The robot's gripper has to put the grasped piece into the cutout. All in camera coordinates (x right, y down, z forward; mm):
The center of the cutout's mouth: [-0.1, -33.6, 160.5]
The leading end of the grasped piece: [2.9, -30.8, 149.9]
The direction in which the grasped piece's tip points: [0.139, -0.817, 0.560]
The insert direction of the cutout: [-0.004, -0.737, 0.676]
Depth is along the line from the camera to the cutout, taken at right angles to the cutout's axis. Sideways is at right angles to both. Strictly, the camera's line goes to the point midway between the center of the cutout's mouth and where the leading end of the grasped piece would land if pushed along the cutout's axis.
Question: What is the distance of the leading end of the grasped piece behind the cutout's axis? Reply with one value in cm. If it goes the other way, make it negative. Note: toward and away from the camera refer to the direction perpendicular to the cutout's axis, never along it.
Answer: -0.6

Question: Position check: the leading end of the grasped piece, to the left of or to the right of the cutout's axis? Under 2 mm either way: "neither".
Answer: Right

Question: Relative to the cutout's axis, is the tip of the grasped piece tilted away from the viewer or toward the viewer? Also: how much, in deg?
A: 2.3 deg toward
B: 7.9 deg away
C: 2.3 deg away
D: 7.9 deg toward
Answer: D

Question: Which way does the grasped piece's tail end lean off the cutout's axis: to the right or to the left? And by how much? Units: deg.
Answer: Left, 8.4 deg
